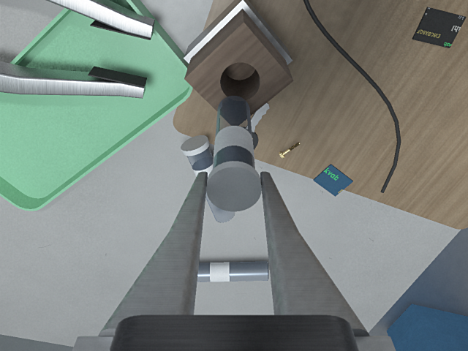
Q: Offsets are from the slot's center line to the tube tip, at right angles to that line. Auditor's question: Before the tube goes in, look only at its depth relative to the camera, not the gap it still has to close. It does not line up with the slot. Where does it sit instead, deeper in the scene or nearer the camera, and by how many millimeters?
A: Deeper in the scene, 19.1 mm

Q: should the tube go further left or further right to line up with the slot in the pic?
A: further right

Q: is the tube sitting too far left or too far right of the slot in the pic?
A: too far left
